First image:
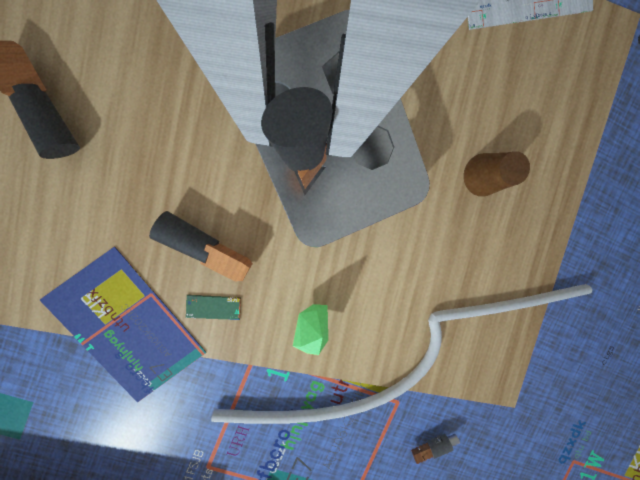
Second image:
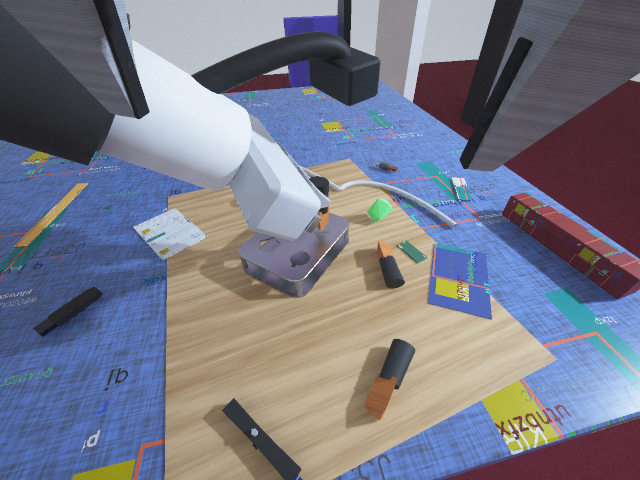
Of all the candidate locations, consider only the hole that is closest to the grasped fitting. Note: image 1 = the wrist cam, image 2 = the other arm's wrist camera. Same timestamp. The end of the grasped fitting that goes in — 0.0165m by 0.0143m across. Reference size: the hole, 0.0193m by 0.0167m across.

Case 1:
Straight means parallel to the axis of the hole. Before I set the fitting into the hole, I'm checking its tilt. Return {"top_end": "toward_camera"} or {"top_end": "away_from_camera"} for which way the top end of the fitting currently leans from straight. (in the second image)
{"top_end": "toward_camera"}
